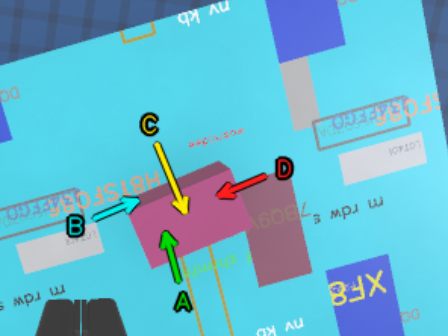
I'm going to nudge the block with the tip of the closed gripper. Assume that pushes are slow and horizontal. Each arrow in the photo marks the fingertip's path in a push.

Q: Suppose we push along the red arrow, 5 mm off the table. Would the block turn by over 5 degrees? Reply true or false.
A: false

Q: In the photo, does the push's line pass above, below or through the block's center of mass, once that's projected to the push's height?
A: Through it

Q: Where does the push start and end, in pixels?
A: From (264, 176) to (219, 195)
